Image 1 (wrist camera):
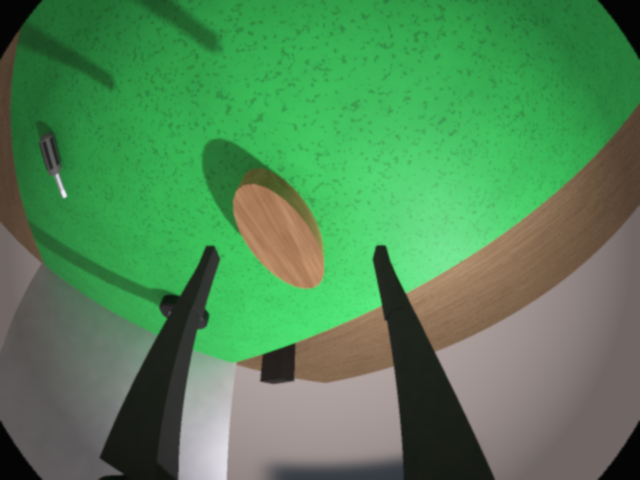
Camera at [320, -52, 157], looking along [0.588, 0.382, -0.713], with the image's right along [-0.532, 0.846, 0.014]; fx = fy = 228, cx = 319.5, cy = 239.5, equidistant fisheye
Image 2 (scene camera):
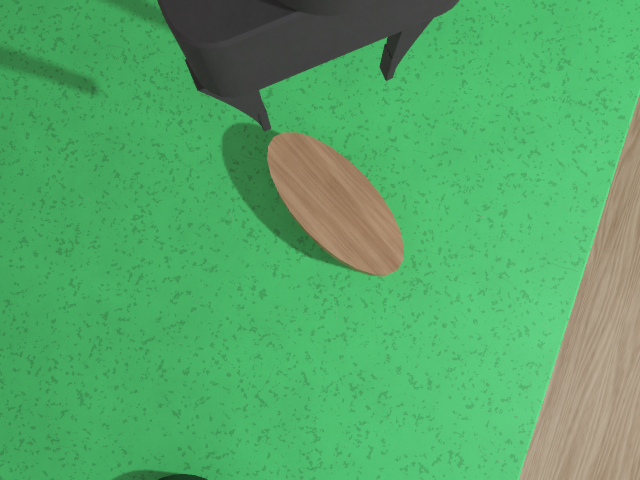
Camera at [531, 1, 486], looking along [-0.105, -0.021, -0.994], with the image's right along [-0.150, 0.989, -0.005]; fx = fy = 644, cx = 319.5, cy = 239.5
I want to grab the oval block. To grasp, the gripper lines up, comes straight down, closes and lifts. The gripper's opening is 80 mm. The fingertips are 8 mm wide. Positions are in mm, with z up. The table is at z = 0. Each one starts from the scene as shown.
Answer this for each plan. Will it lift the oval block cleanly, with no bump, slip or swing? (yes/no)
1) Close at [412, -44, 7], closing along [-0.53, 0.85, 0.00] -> no
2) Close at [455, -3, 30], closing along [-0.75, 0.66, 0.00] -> no
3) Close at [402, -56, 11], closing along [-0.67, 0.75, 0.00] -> no
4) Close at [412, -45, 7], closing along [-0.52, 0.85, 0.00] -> no
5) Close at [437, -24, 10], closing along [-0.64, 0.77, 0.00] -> yes
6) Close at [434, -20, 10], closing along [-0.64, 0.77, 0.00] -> yes
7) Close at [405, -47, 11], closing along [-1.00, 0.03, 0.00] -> no
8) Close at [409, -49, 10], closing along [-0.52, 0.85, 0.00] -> no
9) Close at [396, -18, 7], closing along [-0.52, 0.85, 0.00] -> no
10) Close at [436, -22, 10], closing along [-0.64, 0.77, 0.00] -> yes
